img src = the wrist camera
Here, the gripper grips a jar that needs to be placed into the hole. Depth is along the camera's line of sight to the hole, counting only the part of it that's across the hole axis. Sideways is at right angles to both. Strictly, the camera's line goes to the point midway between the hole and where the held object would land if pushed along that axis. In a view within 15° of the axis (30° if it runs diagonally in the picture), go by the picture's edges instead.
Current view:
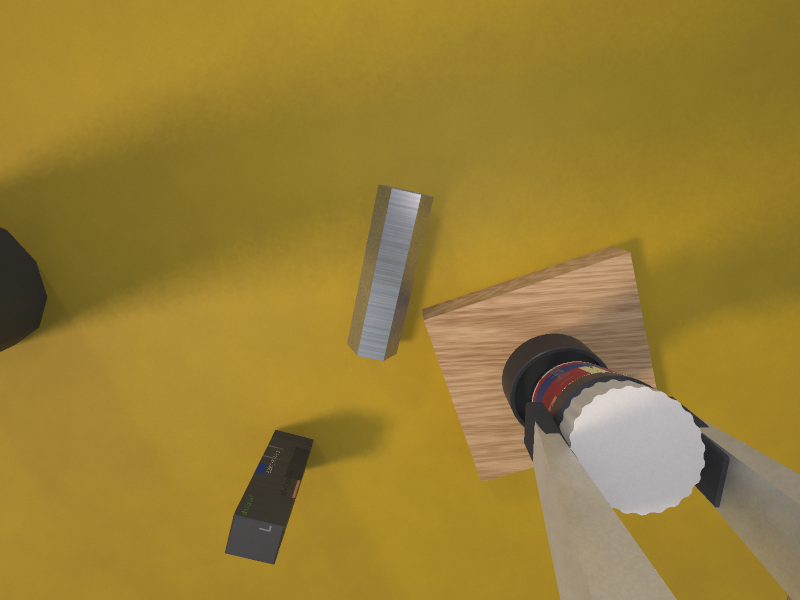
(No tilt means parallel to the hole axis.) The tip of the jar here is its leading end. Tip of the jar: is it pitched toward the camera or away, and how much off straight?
Away, 20°
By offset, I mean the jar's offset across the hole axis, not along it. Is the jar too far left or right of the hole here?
right
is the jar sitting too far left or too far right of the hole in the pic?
too far right
